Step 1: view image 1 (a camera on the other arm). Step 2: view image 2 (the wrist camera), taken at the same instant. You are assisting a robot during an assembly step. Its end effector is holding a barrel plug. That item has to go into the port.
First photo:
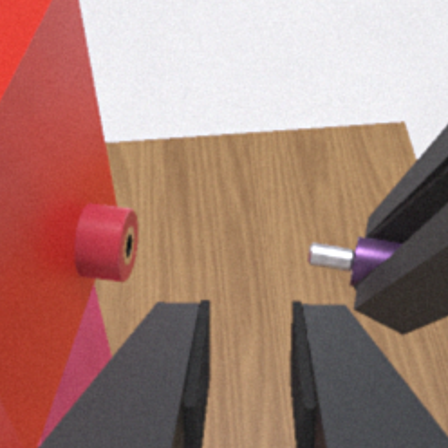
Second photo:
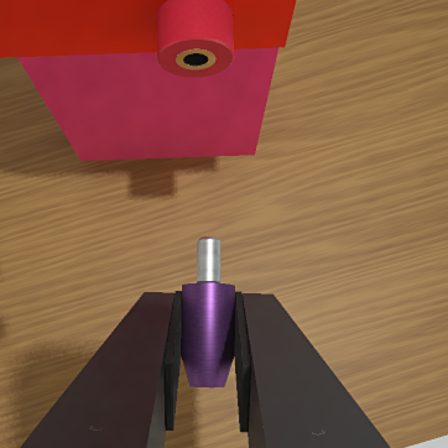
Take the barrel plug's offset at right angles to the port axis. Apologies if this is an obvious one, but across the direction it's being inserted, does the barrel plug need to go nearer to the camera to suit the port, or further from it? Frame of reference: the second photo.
further
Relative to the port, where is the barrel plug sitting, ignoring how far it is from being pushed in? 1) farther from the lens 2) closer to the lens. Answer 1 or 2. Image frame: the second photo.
2
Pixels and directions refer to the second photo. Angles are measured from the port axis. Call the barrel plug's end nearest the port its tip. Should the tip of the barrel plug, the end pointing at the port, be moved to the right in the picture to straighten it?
No
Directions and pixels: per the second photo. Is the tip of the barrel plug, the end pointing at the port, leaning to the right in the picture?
Yes
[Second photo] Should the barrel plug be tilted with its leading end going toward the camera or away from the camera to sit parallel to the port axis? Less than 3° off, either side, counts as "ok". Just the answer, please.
ok
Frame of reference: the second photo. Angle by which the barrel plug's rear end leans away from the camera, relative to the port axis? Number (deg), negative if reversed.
2
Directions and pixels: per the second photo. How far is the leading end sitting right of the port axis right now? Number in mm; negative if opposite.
2.0
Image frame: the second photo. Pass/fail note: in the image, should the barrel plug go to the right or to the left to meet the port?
To the left
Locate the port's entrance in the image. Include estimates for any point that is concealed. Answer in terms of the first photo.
[129, 245]
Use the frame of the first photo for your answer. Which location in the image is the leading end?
[308, 253]
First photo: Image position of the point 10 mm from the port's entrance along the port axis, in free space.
[167, 250]
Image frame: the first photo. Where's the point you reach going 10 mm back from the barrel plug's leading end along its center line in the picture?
[349, 260]
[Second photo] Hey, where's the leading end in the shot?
[209, 237]
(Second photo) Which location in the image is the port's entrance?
[195, 59]
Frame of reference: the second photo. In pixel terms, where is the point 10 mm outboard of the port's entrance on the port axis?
[196, 98]
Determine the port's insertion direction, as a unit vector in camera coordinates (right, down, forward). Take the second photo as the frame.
[-0.02, -0.99, 0.11]
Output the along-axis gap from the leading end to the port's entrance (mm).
44.9
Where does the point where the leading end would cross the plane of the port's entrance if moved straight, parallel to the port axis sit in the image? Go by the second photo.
[203, 52]
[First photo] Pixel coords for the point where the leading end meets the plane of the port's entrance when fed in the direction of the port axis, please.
[129, 231]
